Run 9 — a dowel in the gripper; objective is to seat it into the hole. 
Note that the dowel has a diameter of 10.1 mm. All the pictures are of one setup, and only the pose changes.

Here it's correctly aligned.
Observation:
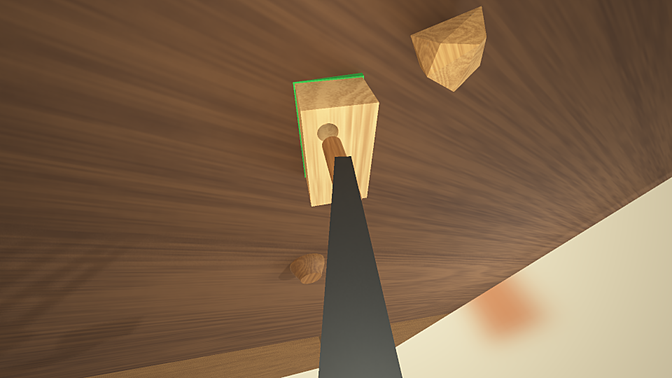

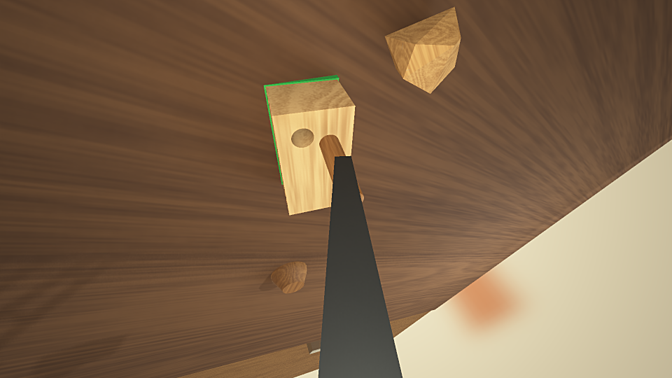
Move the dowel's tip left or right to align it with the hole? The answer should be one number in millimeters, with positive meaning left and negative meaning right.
11.4
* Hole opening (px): (302,138)
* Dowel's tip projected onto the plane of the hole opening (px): (326,136)
